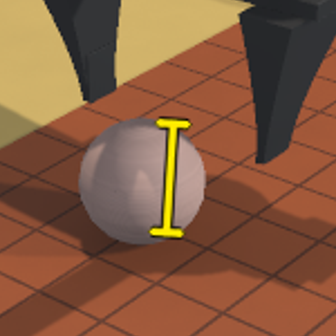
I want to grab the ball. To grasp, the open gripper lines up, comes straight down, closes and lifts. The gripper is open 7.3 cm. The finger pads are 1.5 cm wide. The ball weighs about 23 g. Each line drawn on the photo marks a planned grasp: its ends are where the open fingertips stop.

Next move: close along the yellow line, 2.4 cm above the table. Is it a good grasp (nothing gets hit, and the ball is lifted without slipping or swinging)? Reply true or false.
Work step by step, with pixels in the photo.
Open fingertips: (166, 232) and (173, 123)
Way in: clear.
The fingers overlap it by 1.8 cm from their tips.
Width at the pads: 4.0 cm
Once gripped, the pads press on it about 10° from head-on.
Weight: about 23 g
Center of mass: (142, 181), 0.9 cm horizontally from the middle of where it's gripped
The pads can hold that.
Answer: true
